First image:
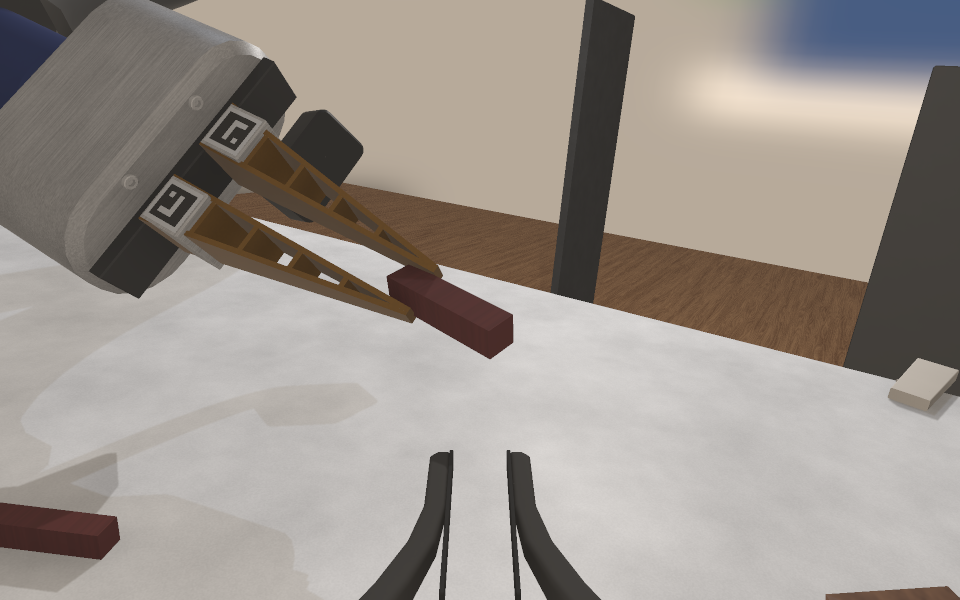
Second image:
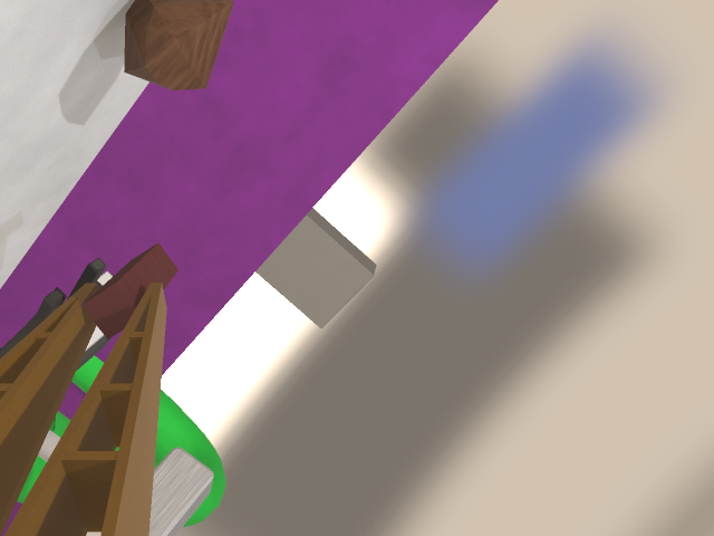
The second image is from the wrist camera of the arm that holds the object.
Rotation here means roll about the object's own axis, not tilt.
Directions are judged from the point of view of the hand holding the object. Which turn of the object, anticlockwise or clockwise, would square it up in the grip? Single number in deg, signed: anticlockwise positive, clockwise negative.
-32
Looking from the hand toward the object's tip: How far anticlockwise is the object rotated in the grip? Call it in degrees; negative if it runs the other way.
32
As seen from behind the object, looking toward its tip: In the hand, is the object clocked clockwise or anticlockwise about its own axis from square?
anticlockwise
